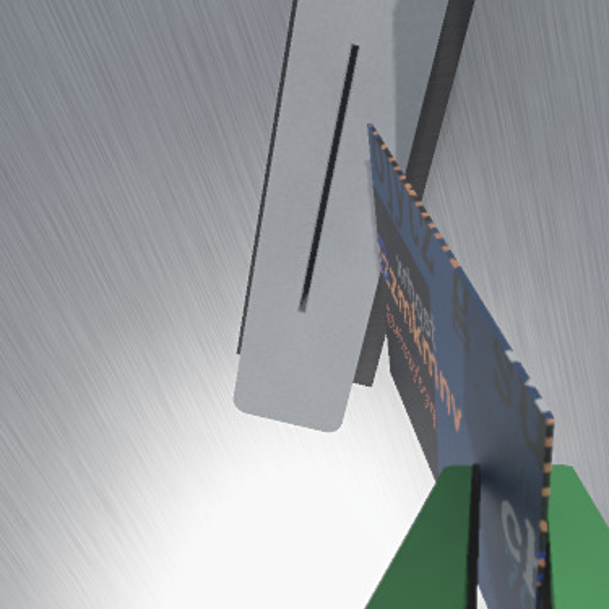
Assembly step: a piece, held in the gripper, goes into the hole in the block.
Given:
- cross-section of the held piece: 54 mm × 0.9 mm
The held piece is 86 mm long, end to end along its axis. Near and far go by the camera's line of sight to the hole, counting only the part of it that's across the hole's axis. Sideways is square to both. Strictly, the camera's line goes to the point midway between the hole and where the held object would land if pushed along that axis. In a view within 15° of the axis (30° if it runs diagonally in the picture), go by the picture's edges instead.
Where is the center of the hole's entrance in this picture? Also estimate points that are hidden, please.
(326, 190)
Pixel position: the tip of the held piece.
(381, 260)
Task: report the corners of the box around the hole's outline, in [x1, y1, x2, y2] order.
[299, 50, 357, 308]
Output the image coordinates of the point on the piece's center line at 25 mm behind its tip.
(414, 327)
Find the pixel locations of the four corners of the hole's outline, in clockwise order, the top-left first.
(350, 50), (357, 52), (305, 308), (299, 306)
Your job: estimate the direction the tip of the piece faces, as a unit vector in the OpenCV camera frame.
[-0.30, -0.63, 0.72]
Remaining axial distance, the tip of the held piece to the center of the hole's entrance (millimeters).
8 mm
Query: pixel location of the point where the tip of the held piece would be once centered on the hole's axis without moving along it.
(320, 203)
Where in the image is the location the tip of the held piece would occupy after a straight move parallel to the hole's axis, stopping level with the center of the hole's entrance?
(385, 245)
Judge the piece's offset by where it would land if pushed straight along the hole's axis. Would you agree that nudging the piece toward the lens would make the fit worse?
No
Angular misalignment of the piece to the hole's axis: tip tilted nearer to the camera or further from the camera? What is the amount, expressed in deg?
0°
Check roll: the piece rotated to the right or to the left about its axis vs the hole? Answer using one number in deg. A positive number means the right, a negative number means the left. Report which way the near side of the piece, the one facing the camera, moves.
-18
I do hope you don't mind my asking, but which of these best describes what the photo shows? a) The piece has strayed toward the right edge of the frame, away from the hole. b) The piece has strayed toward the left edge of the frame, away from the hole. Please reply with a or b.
a
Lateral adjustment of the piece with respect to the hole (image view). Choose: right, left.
Left
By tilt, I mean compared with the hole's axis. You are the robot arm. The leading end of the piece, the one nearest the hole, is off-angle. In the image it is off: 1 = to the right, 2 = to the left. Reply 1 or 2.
2
